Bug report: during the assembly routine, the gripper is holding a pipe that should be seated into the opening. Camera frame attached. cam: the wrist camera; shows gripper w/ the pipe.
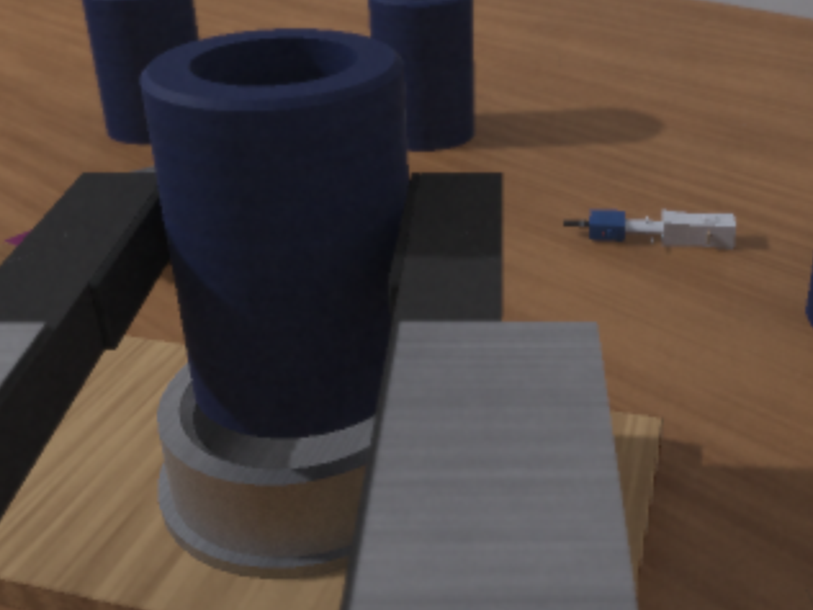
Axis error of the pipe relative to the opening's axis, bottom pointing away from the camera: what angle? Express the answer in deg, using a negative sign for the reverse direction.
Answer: 0
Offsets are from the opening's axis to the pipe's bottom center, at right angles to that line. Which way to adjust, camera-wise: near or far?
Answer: Far.
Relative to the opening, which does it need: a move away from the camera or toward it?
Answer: away
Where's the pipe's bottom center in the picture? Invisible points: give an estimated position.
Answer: (307, 366)
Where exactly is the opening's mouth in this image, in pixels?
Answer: (301, 389)
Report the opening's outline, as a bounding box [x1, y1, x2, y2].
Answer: [192, 332, 407, 460]
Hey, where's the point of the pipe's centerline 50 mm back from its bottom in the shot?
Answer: (275, 67)
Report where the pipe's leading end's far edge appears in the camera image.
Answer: (301, 310)
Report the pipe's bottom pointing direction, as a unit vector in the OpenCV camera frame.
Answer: [-0.01, 0.90, 0.43]
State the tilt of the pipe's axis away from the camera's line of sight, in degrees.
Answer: 55 deg
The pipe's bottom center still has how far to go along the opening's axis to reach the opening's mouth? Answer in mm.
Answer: 9.2 mm
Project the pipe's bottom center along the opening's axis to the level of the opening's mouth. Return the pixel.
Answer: (312, 413)
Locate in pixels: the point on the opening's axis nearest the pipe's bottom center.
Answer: (297, 344)
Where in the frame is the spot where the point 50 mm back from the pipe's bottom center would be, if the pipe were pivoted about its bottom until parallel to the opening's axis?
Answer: (276, 67)
